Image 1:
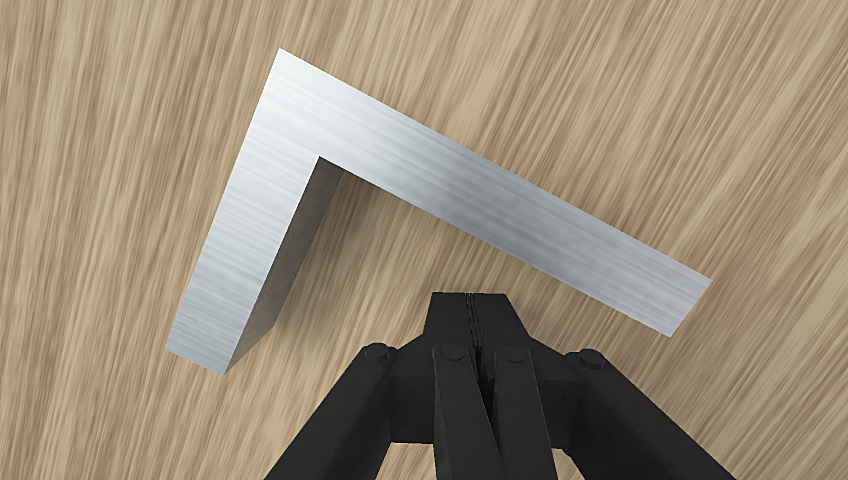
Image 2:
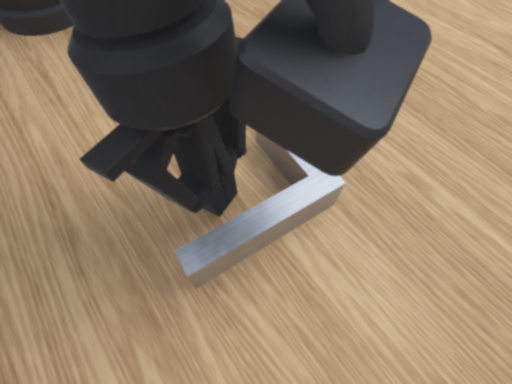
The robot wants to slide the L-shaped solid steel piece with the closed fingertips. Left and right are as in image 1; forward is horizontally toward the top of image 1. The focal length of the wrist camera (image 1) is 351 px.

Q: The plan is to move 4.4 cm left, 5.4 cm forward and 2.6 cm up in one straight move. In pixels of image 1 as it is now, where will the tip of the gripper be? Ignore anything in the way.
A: (251, 109)

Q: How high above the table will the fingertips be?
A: 3.5 cm

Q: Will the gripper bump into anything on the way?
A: Yes
